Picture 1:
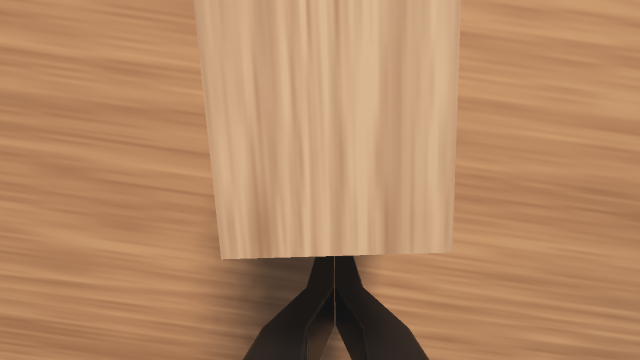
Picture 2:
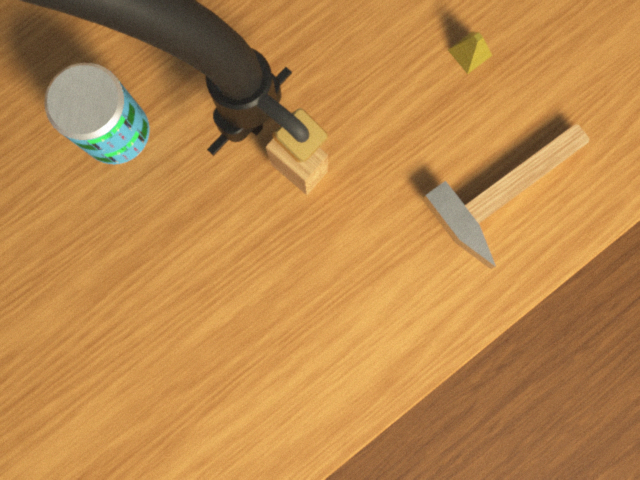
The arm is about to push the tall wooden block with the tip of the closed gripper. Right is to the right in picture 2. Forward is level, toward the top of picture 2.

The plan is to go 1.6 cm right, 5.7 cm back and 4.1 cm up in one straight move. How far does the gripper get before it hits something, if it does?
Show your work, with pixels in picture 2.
Path of the gripper's tip: [255, 128] to [267, 172]
Height above the table: 0.8 cm to 4.9 cm
After 4.3 cm, a finger hits the tall wooden block at [275, 136].
Answer: About 4.3 cm
